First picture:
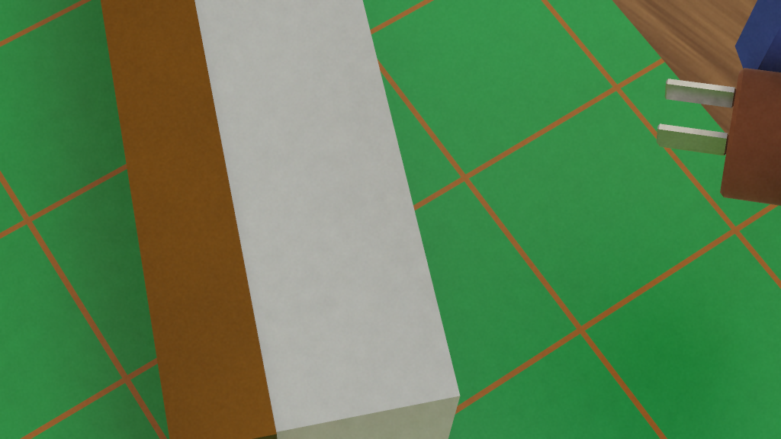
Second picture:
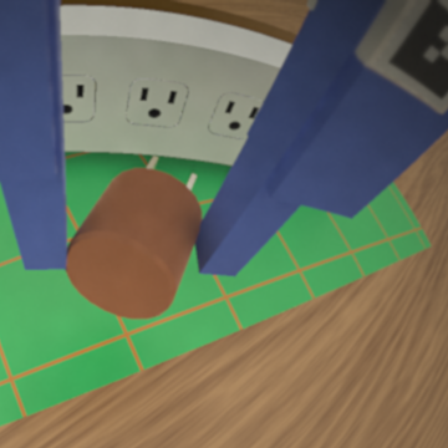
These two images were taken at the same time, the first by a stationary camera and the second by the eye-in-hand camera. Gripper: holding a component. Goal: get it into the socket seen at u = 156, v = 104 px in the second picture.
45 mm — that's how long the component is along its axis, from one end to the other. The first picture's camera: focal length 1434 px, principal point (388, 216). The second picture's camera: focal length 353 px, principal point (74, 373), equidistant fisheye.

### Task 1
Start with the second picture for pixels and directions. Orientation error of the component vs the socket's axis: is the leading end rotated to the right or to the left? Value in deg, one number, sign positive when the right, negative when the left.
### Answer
20

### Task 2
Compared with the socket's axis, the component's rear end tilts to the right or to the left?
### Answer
left

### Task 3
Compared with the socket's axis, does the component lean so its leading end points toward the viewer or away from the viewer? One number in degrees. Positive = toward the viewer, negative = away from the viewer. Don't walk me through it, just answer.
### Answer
-19

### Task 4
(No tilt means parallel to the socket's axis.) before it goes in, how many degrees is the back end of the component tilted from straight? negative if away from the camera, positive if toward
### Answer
+19°

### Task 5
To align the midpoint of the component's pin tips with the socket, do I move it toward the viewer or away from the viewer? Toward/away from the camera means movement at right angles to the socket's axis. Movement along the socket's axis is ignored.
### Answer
away

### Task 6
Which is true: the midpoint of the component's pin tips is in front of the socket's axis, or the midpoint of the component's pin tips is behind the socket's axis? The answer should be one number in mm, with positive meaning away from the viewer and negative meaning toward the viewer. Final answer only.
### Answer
-16.5

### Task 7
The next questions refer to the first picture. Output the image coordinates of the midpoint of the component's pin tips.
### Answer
(660, 123)

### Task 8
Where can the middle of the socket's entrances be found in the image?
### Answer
(381, 170)

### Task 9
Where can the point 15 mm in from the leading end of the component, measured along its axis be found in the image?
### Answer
(725, 132)

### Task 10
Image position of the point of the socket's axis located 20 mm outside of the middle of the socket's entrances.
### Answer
(461, 156)

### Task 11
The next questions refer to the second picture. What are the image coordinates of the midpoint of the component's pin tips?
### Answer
(167, 183)

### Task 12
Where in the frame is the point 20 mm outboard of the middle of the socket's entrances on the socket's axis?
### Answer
(162, 130)

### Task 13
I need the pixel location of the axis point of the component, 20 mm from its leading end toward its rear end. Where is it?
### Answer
(148, 219)

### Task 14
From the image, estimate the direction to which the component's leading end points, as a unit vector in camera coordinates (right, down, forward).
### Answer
[0.43, -0.84, 0.33]

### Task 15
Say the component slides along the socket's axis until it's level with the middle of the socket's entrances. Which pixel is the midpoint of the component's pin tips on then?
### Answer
(144, 77)

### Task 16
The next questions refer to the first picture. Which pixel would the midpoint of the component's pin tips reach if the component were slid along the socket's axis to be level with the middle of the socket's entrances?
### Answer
(390, 170)
